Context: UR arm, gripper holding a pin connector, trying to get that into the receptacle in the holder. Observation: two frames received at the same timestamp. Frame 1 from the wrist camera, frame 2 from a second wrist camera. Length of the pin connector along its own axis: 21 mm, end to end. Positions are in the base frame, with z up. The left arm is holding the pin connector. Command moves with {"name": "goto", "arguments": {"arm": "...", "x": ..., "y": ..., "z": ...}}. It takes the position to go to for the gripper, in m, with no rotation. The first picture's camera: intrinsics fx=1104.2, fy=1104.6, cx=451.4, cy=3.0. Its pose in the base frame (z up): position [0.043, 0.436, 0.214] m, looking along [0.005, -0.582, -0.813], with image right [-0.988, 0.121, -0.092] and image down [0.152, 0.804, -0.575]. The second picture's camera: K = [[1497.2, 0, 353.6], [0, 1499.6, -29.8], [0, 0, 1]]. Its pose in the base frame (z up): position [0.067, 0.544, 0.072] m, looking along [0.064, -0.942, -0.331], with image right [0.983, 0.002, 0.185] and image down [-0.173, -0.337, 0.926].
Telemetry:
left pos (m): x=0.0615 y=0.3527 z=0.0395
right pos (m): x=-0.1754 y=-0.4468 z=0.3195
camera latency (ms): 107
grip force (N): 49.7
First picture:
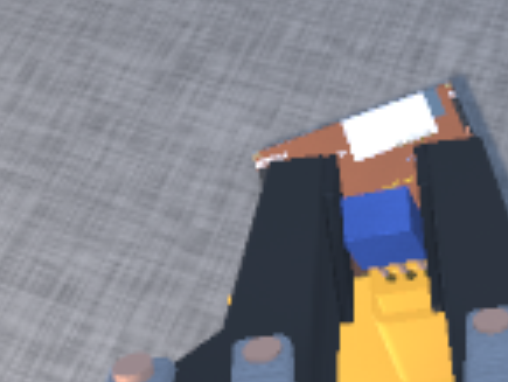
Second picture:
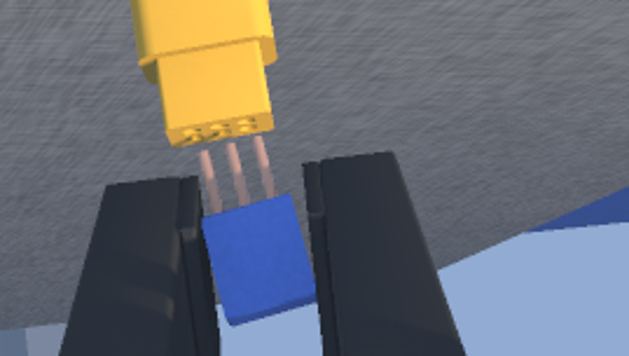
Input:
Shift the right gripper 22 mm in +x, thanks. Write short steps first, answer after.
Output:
Now at x=-0.1754 y=-0.4468 z=0.3195
Move by x=0.0220 y=0.0000 z=0.0000
x: -0.1754 + 0.0220 = -0.1534
y: -0.4468 + 0.0000 = -0.4468
z: 0.3195 + 0.0000 = 0.3195
Final answer: {"name": "goto", "arguments": {"arm": "right", "x": -0.1534, "y": -0.4468, "z": 0.3195}}
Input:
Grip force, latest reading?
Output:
49.7 N
